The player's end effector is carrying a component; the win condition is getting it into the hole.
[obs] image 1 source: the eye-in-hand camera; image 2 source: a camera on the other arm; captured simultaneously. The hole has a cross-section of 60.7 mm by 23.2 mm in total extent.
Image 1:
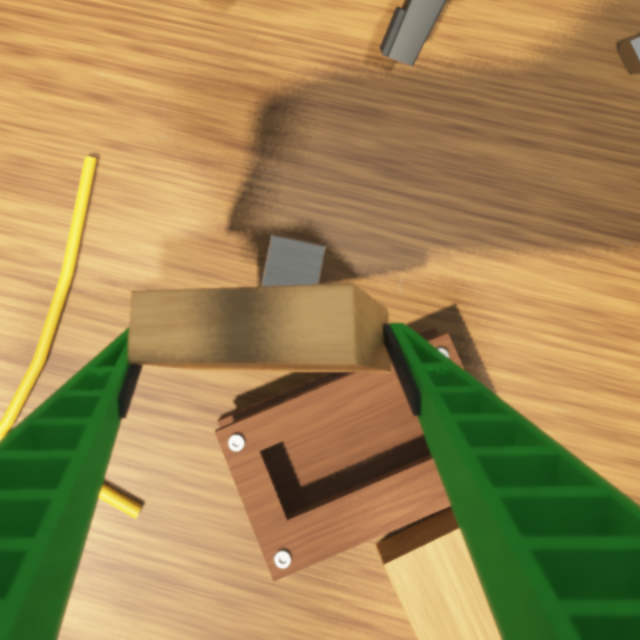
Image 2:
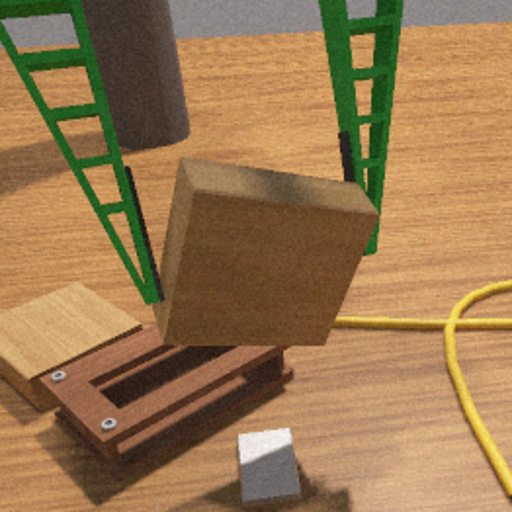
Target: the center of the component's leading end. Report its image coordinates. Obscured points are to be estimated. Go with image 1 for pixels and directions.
[295, 341]
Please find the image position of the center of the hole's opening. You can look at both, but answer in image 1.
[358, 449]
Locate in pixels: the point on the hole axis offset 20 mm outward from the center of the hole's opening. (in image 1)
[367, 466]
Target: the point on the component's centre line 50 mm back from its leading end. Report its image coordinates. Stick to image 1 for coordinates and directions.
[237, 325]
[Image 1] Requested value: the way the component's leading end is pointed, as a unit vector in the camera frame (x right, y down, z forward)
[0.35, 0.30, 0.89]
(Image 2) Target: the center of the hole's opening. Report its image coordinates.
[173, 359]
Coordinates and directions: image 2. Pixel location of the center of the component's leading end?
[241, 329]
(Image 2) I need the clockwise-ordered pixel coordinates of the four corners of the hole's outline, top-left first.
[88, 381], [218, 317], [252, 339], [119, 409]
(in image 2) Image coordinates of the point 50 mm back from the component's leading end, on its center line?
[283, 192]
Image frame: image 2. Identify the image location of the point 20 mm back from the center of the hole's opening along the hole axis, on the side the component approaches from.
[163, 316]
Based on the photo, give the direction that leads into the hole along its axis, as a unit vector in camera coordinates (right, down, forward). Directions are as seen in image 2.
[0.02, 0.76, 0.65]
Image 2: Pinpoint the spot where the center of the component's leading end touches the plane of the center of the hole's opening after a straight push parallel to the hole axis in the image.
[252, 402]
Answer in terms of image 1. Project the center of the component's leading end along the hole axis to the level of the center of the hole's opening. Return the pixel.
[290, 331]
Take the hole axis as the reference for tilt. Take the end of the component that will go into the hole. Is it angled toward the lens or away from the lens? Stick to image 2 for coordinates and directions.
Away from the lens
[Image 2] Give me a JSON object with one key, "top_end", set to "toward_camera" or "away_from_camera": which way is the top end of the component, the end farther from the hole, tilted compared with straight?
{"top_end": "toward_camera"}
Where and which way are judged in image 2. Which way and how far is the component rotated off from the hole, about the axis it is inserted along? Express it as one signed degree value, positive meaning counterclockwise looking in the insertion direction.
-22°
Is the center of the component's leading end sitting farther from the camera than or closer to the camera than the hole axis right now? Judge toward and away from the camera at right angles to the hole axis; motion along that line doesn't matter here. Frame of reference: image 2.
closer
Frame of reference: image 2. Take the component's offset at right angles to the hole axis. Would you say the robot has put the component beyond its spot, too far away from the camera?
No
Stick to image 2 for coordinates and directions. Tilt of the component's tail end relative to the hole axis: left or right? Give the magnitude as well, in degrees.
right, 19 degrees
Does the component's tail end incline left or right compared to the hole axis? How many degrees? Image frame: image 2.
right, 19 degrees
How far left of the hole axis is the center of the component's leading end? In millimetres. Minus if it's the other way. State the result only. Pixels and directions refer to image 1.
21.6
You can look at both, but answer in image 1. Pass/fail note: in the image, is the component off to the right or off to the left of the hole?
Off to the left
